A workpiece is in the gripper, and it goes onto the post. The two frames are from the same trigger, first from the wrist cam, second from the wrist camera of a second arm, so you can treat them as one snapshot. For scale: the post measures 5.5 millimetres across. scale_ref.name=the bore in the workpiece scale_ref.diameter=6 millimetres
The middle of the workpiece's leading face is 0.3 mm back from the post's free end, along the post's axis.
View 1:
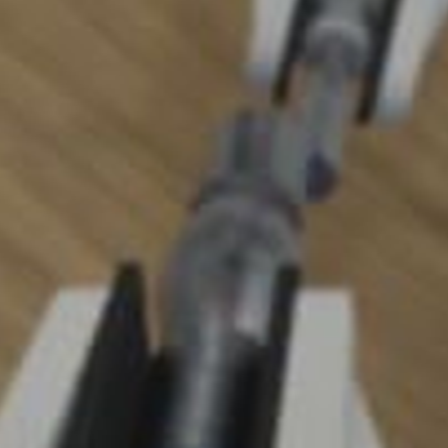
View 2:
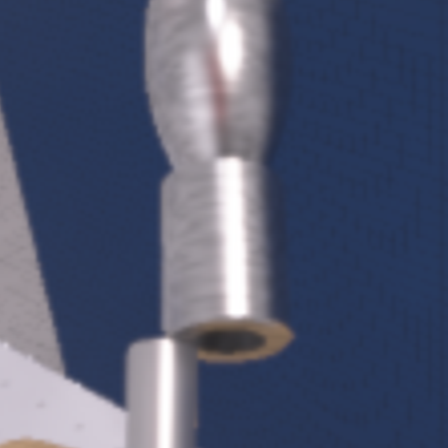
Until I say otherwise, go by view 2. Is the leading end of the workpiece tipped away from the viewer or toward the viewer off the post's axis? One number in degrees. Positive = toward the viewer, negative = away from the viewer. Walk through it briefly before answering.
Leading end at [228, 341]
20 mm back along its center line: [221, 107]
If it were straight, that would be at [232, 109]
The difference has a component of 1.5 px toward the viewer
At about 6.58 px/mm, that's 1.5 / 6.58 = 0.2 mm
Its tail end leans asin(0.2 / 20) = 1° that way, so its leading end points away from the viewer
Answer: -1
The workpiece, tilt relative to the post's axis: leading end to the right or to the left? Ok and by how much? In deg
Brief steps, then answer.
Leading end at [228, 341]
20 mm back along its center line: [221, 107]
If it were straight, that would be at [232, 109]
The difference has a component of 11.3 px to the left
At about 12.31 px/mm, that's 11.3 / 12.31 = 0.9 mm
Its tail end leans asin(0.9 / 20) = 3° that way, so its leading end points to the right
Answer: Right, 3°
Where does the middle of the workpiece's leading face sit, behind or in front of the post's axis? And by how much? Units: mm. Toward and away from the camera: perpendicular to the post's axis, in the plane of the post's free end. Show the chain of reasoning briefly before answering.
View 2: leading end at [228, 341], post at [163, 352]
View 1: leading end at [257, 153], post at [308, 177]
Let g be the gap along the axis, d the offset away from view 2's camera, and s the offset to the right in view 2
s ≈ 5.1 mm
In view 2 it looks 1.0 mm out along the axis: 0.94 g - 0.34 d + 0.01 s = 1.0
In view 1 it looks -1.3 mm out along the axis: 0.49 g + 0.87 d + 0.07 s = -1.3
Solving: g = 0.3 mm, d = -2.1 mm
Answer: In front, 2.1 mm
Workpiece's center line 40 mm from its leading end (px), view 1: [208, 413]
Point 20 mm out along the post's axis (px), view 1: [284, 291]
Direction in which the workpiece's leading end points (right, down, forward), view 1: [0.01, -0.49, 0.87]
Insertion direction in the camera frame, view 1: [0.06, -0.50, 0.87]
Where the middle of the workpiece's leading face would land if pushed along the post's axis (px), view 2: [228, 345]
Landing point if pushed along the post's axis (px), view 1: [258, 151]
